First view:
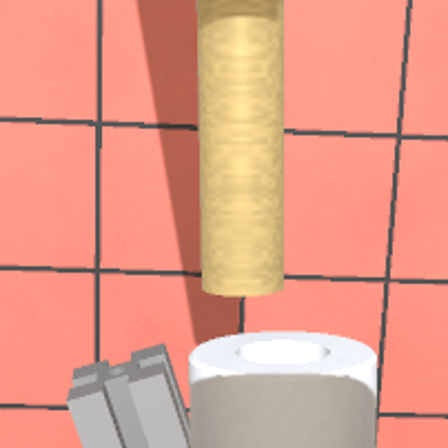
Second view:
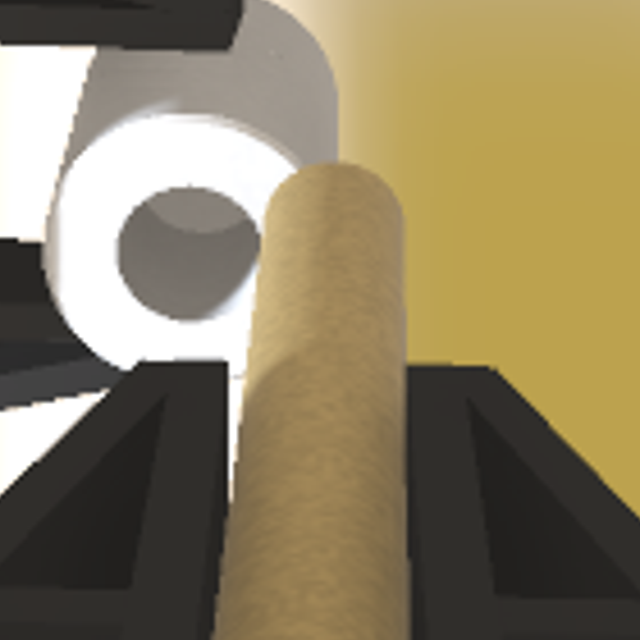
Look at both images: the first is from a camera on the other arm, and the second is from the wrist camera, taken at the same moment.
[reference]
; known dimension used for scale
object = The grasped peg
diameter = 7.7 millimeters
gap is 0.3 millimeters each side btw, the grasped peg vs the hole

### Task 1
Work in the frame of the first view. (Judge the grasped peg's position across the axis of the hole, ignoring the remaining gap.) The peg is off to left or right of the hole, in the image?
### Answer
Left
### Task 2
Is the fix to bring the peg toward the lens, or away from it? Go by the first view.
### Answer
Toward the lens, 8.1 mm.
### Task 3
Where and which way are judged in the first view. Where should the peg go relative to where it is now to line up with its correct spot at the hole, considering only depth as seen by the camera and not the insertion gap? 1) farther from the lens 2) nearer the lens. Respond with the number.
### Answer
2
